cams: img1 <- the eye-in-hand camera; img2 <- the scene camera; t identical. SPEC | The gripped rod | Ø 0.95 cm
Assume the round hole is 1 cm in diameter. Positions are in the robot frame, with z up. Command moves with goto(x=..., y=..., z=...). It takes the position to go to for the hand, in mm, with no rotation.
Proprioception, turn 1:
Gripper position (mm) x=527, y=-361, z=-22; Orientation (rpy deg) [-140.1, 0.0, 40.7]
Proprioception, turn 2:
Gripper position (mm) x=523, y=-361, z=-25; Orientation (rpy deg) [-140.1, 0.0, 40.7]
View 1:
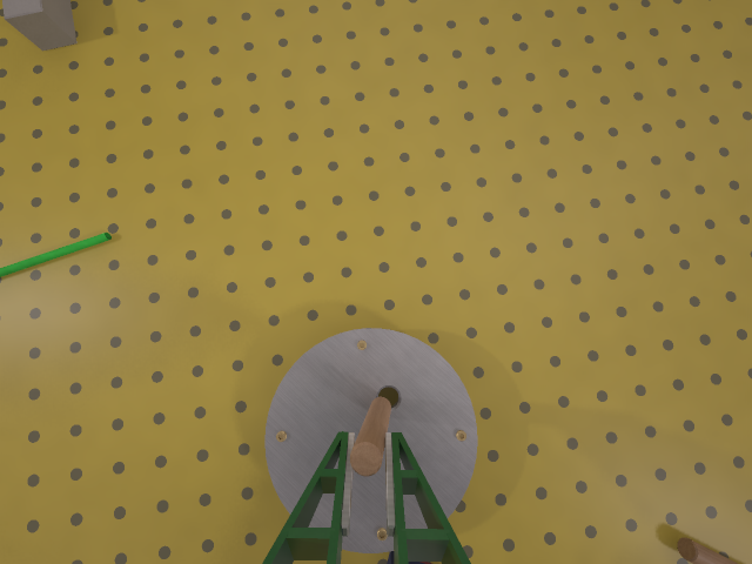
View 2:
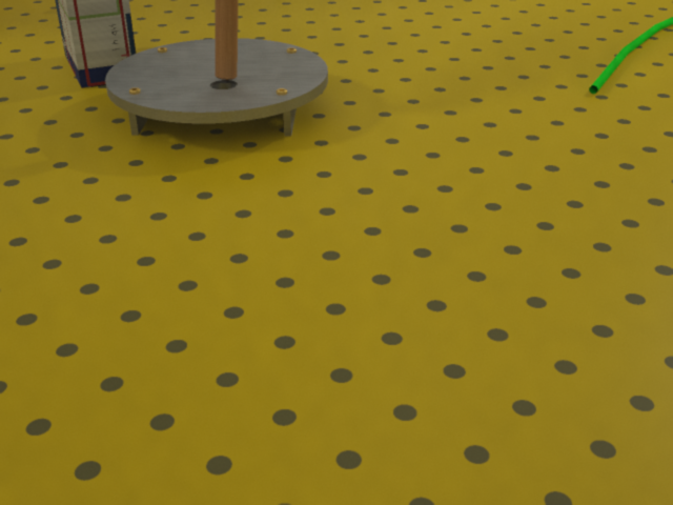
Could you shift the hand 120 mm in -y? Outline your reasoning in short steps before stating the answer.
Now at x=523, y=-361, z=-25
Move by x=0, y=-120, z=0
x: 523 + 0 = 523
y: -361 - 120 = -481
z: -25 + 0 = -25
Answer: goto(x=523, y=-481, z=-25)
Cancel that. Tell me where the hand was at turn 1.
x=527, y=-361, z=-22
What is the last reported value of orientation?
[-140.1, 0.0, 40.7]
